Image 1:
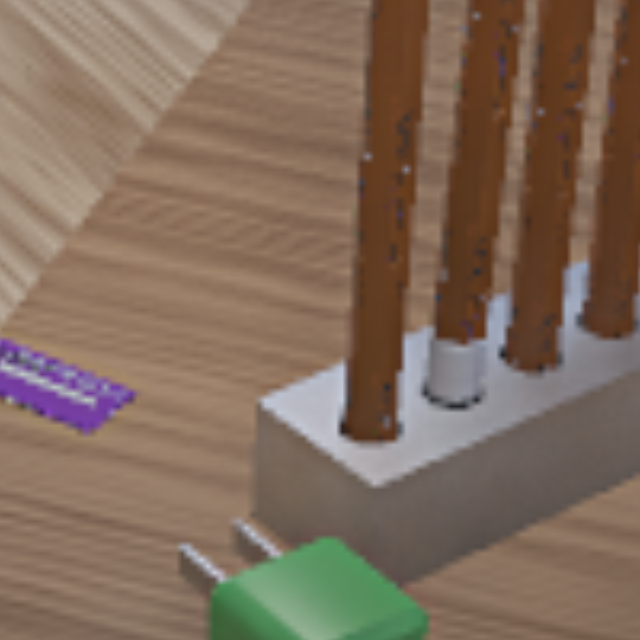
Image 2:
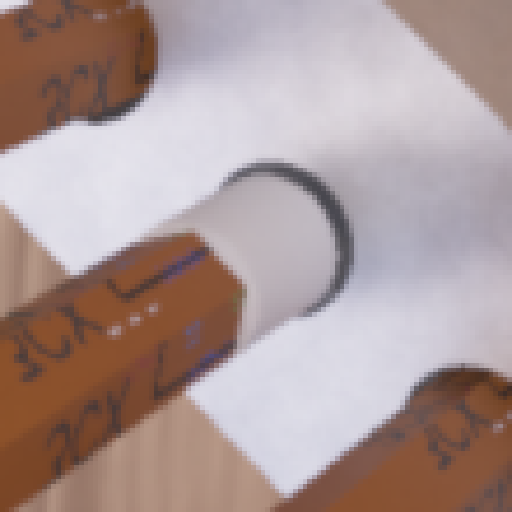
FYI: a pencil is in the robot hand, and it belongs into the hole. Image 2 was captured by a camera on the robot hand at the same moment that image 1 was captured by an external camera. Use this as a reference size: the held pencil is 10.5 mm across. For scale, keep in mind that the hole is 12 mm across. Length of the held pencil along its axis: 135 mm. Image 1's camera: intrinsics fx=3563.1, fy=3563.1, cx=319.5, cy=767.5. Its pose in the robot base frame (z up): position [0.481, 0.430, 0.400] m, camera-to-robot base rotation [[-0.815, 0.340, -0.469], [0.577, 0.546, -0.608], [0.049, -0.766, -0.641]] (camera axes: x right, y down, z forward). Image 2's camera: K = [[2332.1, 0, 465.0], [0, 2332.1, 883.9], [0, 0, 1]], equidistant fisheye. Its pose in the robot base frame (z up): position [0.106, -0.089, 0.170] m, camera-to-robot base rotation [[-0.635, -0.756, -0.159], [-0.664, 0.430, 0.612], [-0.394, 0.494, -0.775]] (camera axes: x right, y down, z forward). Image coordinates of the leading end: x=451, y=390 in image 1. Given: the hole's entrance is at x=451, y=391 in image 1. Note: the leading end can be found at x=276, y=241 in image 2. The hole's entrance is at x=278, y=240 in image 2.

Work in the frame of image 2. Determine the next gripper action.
It's lined up and straight, so push it straight in.

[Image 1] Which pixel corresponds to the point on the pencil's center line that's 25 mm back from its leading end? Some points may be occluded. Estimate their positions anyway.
x=464, y=277

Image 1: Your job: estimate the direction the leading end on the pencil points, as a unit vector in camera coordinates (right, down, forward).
[-0.07, 0.76, 0.65]

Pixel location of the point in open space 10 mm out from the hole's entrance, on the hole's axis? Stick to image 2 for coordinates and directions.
x=210, y=279

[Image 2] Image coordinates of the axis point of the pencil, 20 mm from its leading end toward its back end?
x=131, y=331

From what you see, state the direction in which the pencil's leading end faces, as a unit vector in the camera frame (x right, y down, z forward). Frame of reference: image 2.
[0.40, -0.51, 0.76]

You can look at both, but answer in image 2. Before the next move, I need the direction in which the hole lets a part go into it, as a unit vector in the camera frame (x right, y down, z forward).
[0.39, -0.49, 0.78]

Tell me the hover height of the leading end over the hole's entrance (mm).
0.3

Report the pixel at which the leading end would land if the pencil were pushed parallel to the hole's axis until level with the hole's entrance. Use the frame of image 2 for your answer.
x=278, y=240

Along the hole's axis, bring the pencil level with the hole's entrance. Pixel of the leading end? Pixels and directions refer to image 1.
x=451, y=391

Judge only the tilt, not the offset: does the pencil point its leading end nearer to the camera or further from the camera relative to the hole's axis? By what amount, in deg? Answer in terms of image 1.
1° further

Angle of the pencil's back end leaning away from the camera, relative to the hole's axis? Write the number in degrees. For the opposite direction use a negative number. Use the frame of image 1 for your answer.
-1
